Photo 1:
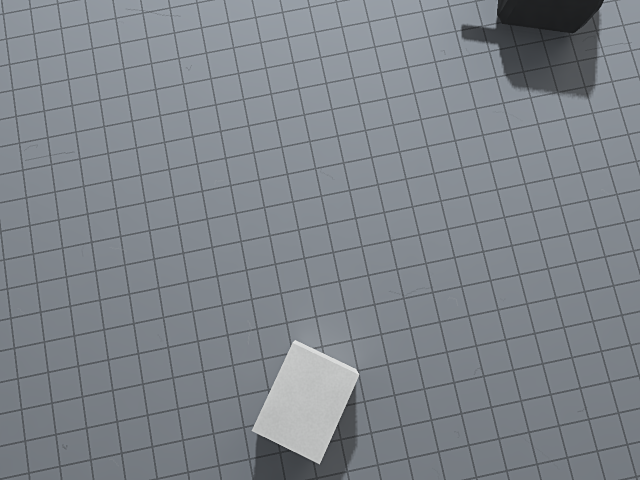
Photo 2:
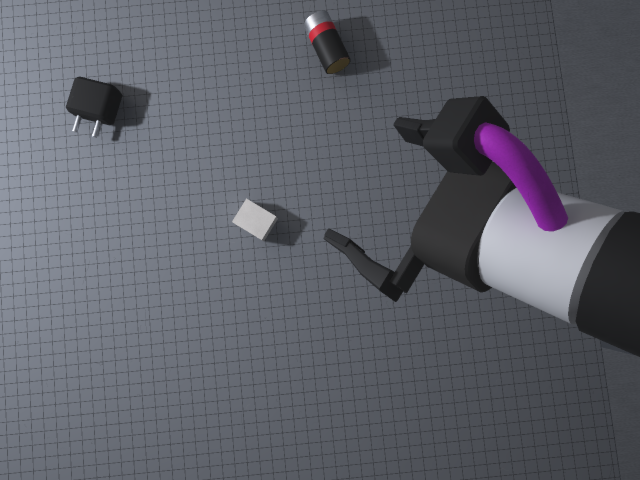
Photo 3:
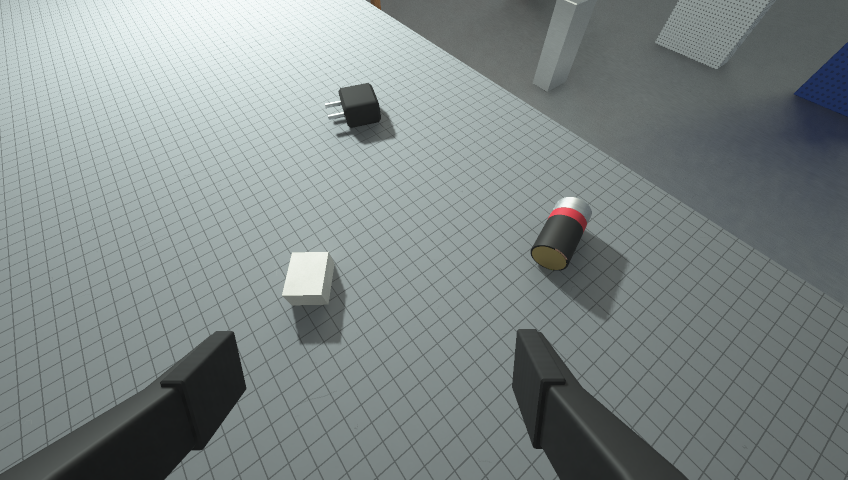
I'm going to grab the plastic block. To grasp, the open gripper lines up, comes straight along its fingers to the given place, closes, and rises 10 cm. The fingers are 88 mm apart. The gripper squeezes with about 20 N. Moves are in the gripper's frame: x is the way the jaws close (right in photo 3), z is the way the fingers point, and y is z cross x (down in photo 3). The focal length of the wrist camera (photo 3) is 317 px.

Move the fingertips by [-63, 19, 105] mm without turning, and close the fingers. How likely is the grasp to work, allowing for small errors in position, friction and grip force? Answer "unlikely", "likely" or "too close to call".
likely
